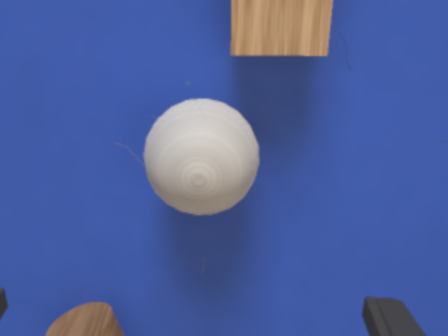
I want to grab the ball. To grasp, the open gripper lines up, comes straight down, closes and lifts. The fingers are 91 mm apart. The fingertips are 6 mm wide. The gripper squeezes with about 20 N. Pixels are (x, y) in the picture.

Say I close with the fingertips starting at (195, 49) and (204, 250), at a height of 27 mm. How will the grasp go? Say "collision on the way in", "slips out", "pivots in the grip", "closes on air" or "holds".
holds
